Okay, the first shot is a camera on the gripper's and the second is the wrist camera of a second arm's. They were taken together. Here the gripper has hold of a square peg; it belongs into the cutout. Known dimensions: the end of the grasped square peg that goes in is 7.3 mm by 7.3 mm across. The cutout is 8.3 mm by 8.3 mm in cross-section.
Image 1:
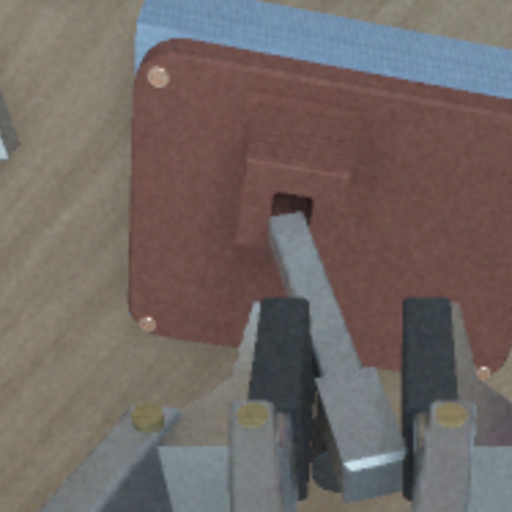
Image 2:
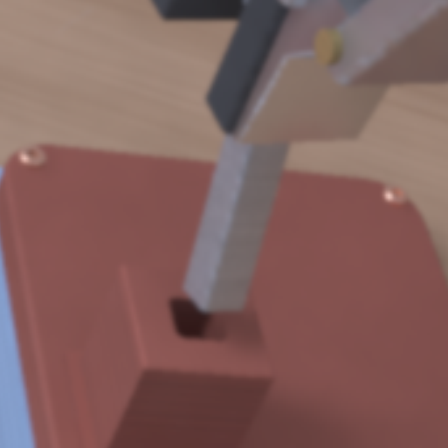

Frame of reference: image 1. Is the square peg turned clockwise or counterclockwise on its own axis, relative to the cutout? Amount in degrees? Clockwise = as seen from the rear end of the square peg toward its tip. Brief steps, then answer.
Across its tip, its midline runs from (268, 232) to (304, 226)
Matched to the cutout, that would run from (268, 229) to (304, 229)
So it's rolled about 11° counterclockwise
Answer: Counterclockwise, 11°

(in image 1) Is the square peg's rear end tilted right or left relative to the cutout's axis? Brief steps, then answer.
Tip at (286, 229)
50 mm back along its center line: (352, 411)
If it were straight, that would be at (264, 411)
The difference has a component of 87.1 px right
At about 6.12 px/mm, that's 87.1 / 6.12 = 14.2 mm
Its rear end leans asin(14.2 / 50) = 16° that way, so its tip points left
Answer: Right

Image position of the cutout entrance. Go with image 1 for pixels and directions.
(291, 211)

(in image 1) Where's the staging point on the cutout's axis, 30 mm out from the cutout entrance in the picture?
(280, 307)

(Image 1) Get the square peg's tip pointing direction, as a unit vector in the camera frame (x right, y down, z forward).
[-0.28, -0.70, 0.66]

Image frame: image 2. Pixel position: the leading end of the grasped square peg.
(213, 297)

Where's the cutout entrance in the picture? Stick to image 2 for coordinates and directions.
(197, 319)

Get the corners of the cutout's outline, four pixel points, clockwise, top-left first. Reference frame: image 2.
(166, 296), (217, 301), (228, 342), (176, 338)

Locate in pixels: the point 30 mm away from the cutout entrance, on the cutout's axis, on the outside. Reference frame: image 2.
(263, 178)

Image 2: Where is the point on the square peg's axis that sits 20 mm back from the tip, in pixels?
(246, 179)

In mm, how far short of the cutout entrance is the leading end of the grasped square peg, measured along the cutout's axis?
5.4 mm

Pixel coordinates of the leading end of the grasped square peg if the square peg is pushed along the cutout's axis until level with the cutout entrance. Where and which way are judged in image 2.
(201, 322)

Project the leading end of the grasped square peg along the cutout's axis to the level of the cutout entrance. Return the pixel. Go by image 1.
(288, 213)
